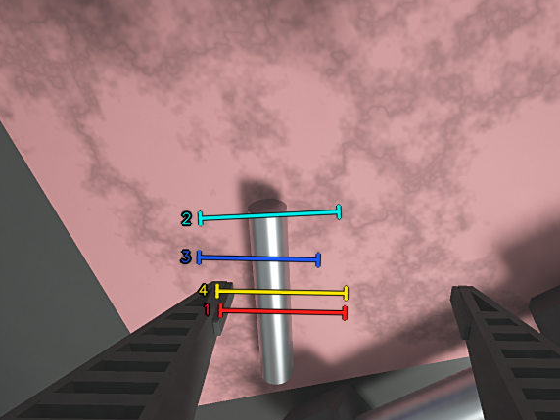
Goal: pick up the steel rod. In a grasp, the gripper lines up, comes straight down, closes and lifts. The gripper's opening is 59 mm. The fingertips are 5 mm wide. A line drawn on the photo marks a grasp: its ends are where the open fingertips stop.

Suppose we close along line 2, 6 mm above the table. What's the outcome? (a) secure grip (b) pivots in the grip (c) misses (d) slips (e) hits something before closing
a
